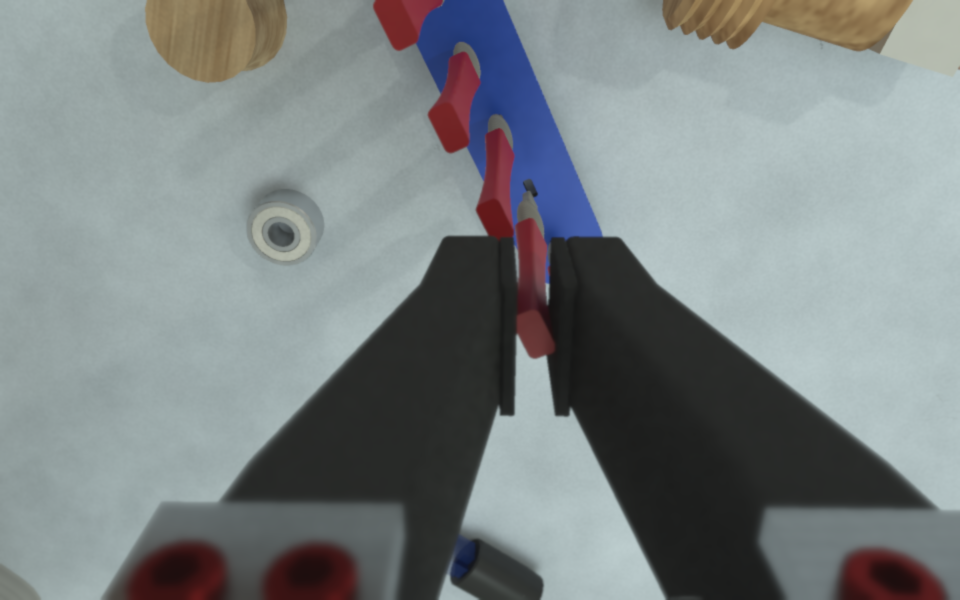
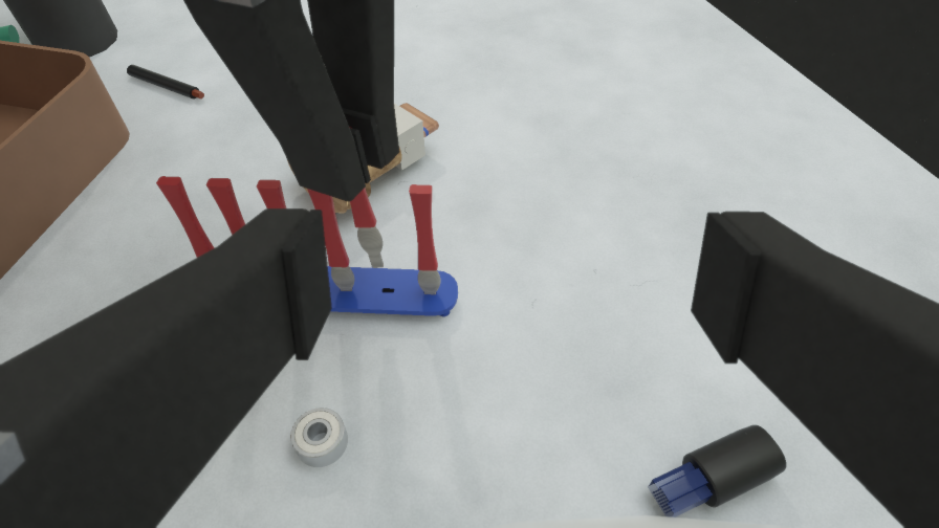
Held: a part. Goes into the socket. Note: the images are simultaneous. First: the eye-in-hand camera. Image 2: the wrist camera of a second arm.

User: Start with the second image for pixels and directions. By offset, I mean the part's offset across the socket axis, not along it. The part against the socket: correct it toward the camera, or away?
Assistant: toward the camera

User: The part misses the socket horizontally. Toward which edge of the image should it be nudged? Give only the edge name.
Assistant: right

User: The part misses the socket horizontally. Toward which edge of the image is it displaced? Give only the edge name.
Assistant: left

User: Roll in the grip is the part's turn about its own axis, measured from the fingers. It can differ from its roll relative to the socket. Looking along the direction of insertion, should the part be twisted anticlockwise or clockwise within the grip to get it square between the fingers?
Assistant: clockwise

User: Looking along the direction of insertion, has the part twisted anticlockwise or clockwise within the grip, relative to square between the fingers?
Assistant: anticlockwise

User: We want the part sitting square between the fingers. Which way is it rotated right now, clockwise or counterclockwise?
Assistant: Right now it's rotated counterclockwise, by 26°.

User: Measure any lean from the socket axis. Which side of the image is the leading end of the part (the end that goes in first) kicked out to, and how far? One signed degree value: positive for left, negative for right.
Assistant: -3°

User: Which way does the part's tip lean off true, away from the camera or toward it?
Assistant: Toward
